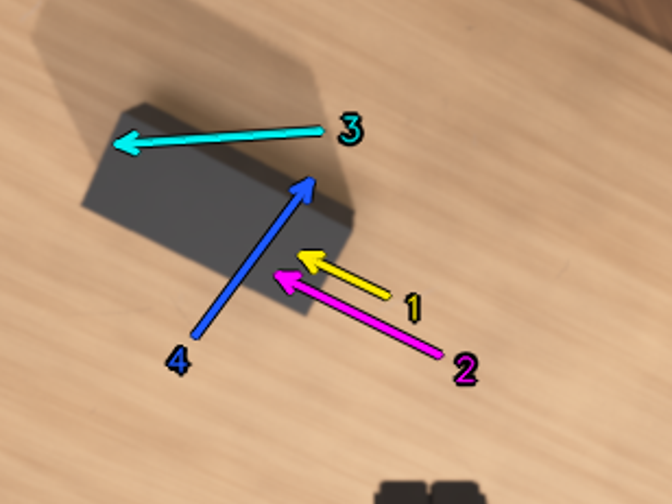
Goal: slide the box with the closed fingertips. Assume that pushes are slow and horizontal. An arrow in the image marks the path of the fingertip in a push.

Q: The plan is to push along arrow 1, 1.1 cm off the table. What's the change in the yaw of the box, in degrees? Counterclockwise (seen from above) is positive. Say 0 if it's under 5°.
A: 0
